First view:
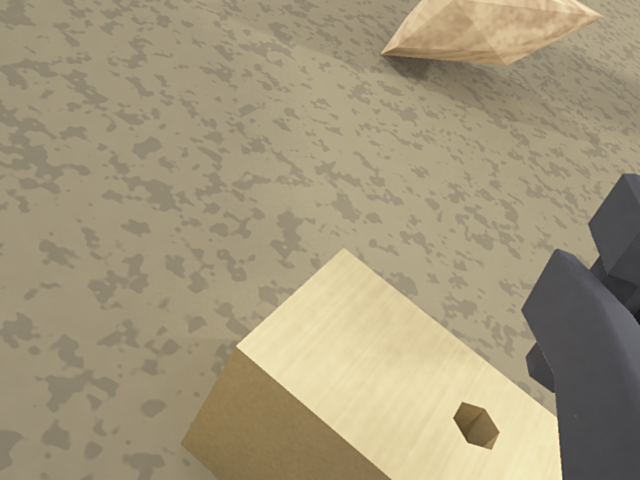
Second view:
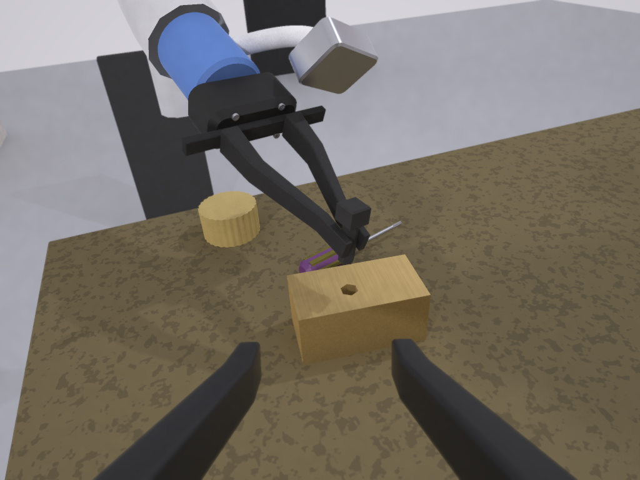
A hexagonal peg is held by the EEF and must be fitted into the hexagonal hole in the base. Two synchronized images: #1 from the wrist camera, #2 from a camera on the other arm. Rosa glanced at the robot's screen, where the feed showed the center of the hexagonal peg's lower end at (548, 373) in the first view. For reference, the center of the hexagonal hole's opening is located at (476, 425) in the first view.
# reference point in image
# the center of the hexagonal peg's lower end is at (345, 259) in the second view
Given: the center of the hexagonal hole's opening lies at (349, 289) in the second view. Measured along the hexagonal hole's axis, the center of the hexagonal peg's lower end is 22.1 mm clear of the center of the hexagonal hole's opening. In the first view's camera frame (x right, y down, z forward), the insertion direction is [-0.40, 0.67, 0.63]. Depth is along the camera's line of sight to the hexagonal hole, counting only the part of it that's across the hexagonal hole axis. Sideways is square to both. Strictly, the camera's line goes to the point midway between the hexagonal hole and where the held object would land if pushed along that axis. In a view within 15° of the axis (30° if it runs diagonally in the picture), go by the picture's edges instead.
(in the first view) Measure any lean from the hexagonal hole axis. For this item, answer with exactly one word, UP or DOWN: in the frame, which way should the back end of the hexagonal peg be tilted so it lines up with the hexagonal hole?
DOWN
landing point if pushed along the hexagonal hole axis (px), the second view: (346, 288)
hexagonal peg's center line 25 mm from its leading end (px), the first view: (628, 270)

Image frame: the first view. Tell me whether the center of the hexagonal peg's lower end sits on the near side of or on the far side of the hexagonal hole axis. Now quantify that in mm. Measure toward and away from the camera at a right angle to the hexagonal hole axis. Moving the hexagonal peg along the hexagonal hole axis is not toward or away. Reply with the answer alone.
near side, 1 mm

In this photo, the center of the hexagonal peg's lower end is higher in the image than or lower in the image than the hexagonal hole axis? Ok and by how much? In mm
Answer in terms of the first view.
lower, 2 mm

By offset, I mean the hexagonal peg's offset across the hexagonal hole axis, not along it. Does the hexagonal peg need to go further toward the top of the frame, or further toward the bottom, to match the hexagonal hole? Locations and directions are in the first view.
Further toward the top
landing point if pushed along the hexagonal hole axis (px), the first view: (480, 433)
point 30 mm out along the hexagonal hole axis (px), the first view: (571, 339)
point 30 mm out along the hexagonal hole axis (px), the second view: (348, 249)
